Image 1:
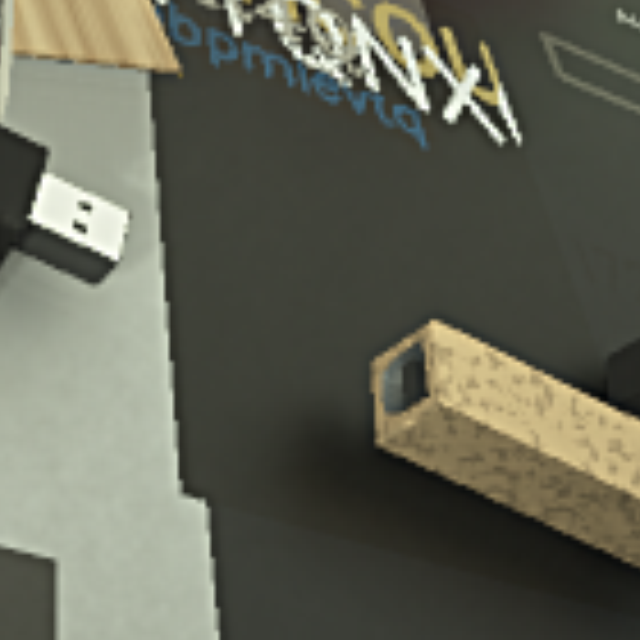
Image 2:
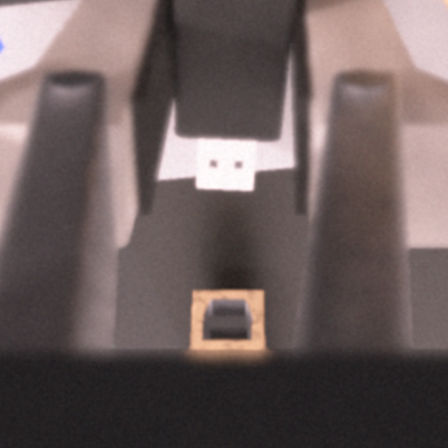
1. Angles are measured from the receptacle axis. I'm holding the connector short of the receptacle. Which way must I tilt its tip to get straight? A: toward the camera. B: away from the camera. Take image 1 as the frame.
B

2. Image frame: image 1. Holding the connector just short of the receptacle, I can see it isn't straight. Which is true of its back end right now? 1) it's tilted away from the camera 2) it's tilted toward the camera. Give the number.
1

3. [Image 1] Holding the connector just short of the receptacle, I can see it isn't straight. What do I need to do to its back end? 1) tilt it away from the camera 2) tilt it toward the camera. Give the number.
2

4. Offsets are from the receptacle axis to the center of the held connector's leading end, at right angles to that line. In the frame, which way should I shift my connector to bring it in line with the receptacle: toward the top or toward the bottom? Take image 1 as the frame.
top

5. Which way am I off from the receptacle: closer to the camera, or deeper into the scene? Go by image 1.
Deeper into the scene.

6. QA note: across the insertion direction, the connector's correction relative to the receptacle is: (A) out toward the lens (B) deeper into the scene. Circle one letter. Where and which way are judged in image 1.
A

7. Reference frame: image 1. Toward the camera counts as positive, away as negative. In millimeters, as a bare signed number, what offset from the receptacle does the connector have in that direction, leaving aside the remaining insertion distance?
-2.9
